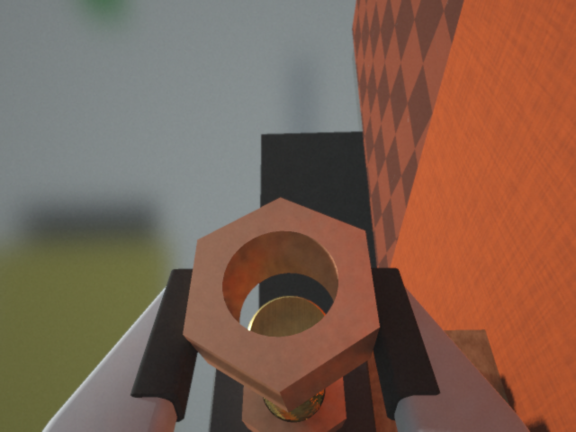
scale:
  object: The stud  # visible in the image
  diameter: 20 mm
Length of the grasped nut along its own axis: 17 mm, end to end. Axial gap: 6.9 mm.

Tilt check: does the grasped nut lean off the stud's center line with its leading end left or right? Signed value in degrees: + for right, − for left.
3
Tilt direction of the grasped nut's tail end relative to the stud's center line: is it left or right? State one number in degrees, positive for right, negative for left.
-3
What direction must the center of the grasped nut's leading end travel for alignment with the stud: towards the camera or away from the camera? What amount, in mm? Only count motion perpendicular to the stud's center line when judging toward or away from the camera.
2 mm towards
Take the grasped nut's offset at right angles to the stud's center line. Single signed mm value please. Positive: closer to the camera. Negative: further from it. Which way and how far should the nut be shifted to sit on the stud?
2
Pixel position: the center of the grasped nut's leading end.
(288, 316)
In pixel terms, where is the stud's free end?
(289, 334)
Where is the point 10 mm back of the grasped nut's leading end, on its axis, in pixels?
(283, 296)
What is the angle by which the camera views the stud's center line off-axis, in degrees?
20
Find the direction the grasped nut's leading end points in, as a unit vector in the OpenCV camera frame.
[0.08, 0.59, 0.80]
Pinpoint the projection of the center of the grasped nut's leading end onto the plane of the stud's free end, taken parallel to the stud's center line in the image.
(288, 328)
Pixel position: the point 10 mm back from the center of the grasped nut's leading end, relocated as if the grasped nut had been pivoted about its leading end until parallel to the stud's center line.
(286, 295)
